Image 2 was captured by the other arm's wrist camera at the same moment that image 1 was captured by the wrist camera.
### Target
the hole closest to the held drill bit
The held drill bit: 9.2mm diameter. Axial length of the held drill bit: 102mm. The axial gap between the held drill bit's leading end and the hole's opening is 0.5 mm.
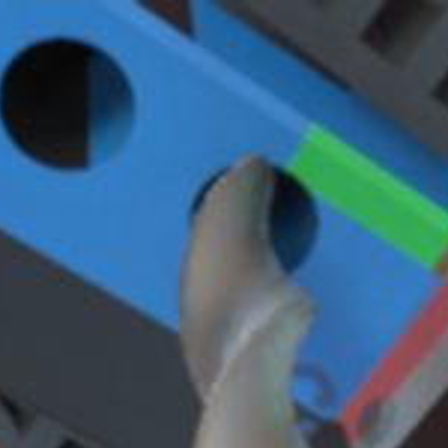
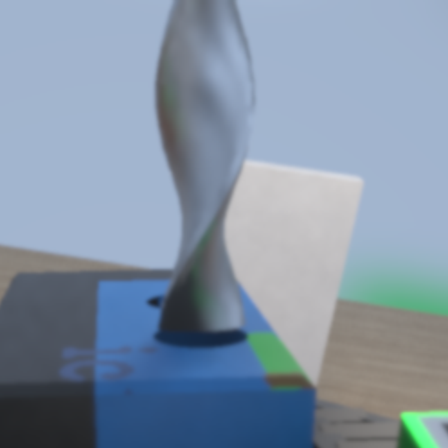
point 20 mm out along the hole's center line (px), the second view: (203, 119)
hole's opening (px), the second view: (200, 335)
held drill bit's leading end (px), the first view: (235, 209)
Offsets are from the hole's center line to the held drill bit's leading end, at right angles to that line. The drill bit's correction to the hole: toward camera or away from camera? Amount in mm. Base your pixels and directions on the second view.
Toward camera, 2 mm.
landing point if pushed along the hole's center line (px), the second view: (201, 330)
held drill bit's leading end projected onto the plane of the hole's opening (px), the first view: (235, 206)
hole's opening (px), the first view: (254, 224)
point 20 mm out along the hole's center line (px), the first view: (273, 363)
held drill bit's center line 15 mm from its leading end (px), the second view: (203, 169)
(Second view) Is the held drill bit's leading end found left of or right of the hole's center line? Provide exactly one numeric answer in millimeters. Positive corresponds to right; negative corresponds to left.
0
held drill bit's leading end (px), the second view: (201, 326)
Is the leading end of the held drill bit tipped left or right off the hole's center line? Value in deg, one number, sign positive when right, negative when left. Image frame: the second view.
0
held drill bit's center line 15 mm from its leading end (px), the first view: (247, 311)
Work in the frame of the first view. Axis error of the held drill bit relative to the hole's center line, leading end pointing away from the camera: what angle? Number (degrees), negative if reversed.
0
